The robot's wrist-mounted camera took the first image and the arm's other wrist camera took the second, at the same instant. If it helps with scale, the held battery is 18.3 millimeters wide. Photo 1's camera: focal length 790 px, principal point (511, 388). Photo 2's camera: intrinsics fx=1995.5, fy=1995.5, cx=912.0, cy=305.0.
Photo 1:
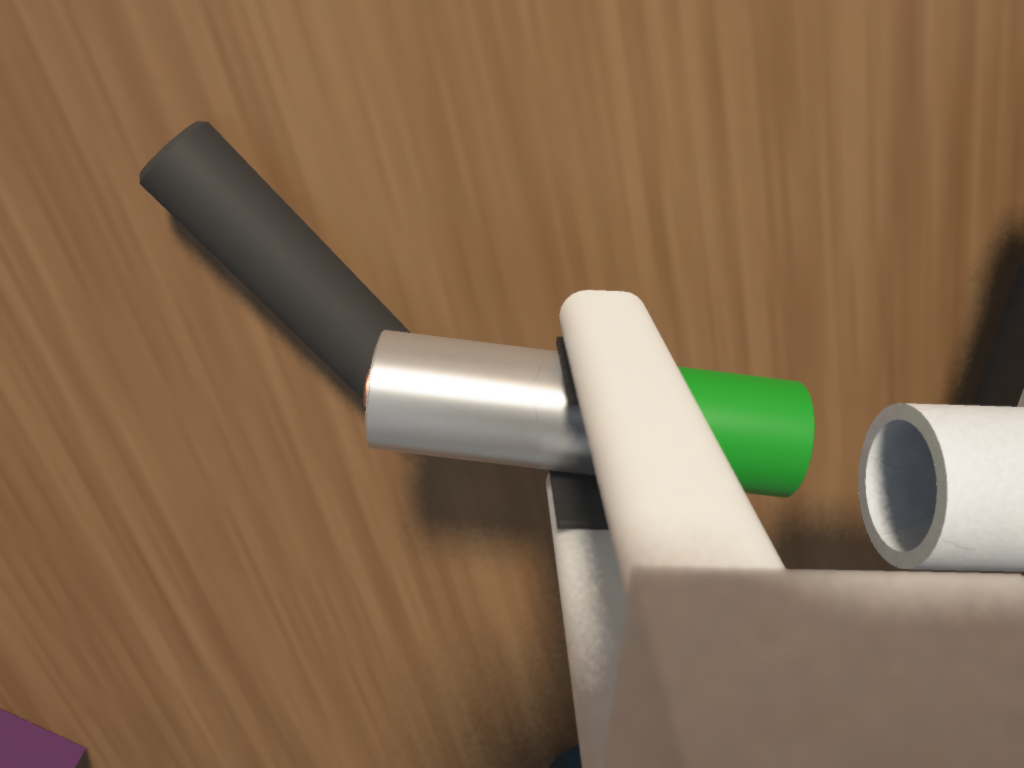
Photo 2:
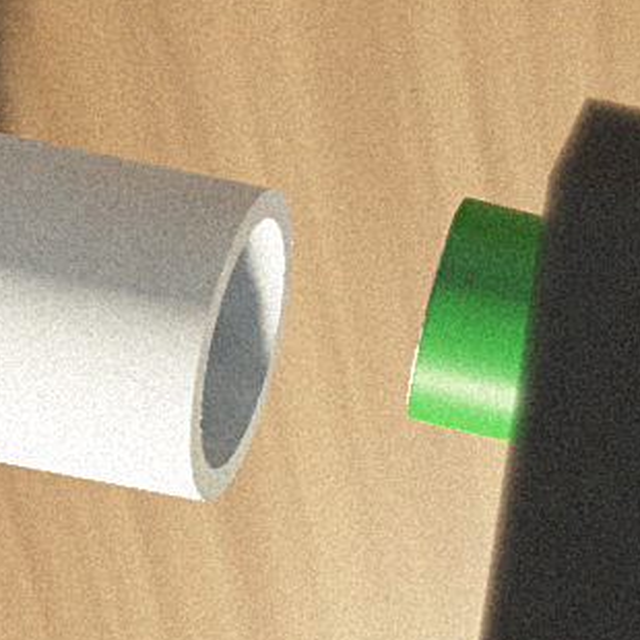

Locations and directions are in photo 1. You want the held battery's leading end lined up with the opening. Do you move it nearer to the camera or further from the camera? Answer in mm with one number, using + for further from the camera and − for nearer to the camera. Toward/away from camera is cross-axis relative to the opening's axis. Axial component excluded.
-10.4
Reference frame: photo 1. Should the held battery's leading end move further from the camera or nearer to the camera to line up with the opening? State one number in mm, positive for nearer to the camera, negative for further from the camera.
10.4
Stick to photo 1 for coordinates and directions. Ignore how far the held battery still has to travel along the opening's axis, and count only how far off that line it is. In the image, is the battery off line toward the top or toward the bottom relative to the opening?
Toward the top
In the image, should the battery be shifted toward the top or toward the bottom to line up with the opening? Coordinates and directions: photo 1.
Toward the bottom
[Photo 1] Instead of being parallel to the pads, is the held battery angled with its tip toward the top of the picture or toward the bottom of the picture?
down
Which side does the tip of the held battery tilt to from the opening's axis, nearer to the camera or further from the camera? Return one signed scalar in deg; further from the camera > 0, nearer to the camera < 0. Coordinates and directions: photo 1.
-1
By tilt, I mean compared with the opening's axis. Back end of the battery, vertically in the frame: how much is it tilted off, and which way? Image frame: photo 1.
5°, up
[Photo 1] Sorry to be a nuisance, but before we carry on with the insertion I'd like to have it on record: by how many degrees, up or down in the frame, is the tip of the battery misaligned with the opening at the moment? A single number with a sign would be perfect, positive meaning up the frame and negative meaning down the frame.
-5°
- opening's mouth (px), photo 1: (898, 485)
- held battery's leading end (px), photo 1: (791, 439)
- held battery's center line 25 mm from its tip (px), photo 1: (633, 420)
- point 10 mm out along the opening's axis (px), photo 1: (829, 483)
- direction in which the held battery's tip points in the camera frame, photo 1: [0.99, 0.12, 0.03]
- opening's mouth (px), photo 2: (244, 344)
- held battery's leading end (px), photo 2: (434, 306)
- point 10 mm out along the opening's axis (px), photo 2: (379, 371)
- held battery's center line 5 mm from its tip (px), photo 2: (496, 321)
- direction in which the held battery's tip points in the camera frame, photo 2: [-0.96, -0.24, -0.16]
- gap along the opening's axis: 11.3 mm
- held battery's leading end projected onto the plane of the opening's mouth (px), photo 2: (292, 277)
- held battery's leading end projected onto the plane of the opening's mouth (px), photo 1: (861, 441)
